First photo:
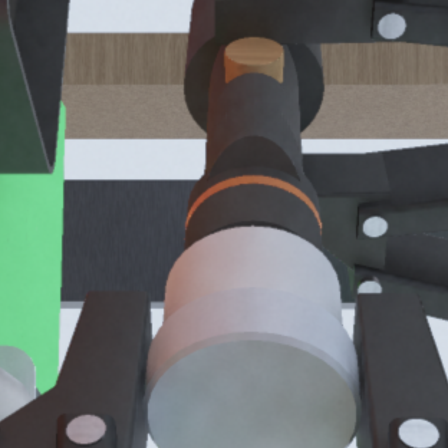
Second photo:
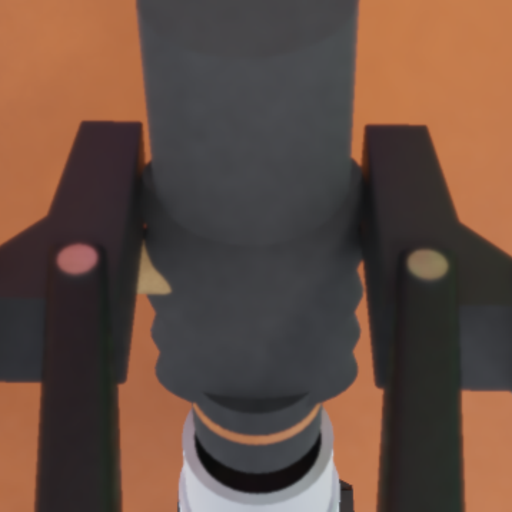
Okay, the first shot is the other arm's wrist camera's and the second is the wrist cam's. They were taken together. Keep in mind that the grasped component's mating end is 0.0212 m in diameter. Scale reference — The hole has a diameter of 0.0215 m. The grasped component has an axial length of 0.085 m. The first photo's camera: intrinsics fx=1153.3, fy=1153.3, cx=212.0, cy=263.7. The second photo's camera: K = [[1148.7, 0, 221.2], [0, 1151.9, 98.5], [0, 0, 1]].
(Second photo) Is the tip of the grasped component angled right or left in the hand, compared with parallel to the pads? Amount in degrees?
1.4° right

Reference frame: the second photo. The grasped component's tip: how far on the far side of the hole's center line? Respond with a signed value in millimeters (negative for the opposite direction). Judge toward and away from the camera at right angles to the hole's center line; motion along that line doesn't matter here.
0.0

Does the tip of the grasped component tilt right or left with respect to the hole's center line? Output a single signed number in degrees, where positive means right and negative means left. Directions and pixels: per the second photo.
0.0
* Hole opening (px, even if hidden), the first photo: (252, 296)
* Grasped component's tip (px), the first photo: (253, 275)
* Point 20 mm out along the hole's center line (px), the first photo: (253, 216)
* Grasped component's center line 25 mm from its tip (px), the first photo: (253, 181)
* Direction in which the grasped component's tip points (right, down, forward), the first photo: [-0.03, 0.62, -0.79]
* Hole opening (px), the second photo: (257, 436)
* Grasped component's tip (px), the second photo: (257, 418)
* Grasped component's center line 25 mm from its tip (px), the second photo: (255, 320)
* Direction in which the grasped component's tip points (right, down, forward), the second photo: [0.03, 0.77, 0.64]
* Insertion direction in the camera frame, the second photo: [0.03, 0.77, 0.64]
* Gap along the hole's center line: 5.1 mm
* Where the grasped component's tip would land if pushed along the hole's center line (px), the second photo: (257, 436)
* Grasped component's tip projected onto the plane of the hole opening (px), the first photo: (252, 296)
